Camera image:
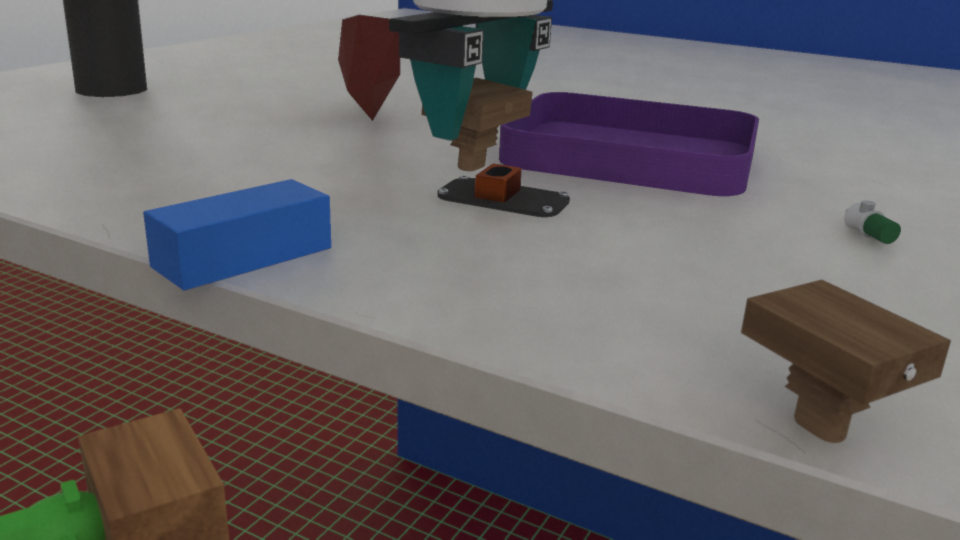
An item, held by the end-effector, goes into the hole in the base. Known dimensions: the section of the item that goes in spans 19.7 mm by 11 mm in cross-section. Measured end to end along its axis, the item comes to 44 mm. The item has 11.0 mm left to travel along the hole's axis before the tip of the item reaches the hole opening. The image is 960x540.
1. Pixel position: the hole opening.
(498, 171)

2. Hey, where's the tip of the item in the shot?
(471, 166)

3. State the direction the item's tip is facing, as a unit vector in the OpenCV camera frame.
[-0.10, 0.90, 0.42]

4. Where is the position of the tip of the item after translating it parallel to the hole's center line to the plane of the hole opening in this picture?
(470, 185)

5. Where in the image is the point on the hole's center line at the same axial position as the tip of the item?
(499, 153)

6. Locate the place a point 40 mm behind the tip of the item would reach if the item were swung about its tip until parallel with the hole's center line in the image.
(473, 96)

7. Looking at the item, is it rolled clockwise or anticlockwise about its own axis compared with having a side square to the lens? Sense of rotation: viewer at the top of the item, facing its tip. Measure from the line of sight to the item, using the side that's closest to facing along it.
Clockwise

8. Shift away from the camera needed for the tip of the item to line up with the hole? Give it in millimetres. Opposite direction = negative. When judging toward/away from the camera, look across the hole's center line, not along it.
28.8

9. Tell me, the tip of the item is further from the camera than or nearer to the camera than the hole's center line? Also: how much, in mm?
Nearer, 28.8 mm

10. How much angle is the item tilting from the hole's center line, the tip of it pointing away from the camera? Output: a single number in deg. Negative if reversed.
1

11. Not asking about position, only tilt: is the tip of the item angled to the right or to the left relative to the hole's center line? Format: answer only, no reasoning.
Left

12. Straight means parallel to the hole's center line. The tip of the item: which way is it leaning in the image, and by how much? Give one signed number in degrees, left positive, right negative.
4°
